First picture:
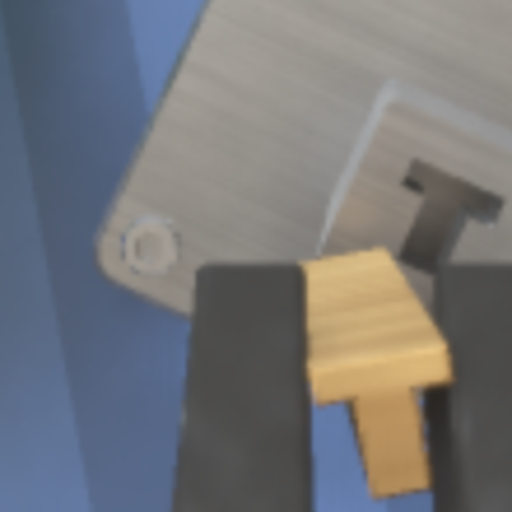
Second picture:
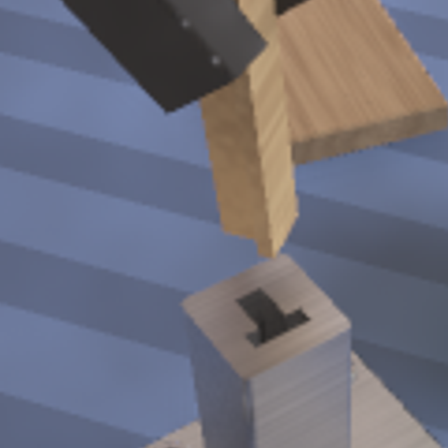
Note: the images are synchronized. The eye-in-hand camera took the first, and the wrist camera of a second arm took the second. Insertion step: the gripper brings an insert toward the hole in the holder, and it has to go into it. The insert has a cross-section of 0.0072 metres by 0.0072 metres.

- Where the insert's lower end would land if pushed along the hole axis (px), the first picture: x=345, y=295
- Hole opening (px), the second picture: x=265, y=313
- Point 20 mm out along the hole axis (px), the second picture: x=255, y=179
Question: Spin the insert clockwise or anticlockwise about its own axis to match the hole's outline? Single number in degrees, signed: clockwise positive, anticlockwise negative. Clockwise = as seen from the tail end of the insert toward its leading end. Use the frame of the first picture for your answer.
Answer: 35
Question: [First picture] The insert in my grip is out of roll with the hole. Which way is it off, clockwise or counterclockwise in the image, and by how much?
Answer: Counterclockwise, by 35°.
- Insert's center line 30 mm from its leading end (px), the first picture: x=376, y=390
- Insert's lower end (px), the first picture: x=344, y=305
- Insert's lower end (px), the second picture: x=257, y=231
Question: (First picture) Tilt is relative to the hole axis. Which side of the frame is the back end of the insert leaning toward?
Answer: Right
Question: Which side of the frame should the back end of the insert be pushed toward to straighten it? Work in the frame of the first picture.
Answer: Left
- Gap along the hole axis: 4.6 mm
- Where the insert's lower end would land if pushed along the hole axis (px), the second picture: x=259, y=259
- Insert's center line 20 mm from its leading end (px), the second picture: x=237, y=97
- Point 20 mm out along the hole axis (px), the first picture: x=449, y=260
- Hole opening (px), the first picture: x=439, y=224
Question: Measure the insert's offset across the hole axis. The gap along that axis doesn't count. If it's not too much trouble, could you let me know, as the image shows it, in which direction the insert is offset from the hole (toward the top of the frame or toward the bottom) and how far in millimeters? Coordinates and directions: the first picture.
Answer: Toward the bottom of the frame, 5.4 mm
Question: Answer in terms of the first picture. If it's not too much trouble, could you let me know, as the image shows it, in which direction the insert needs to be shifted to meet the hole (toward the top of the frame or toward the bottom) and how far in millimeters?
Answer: Toward the top of the frame, 5.4 mm
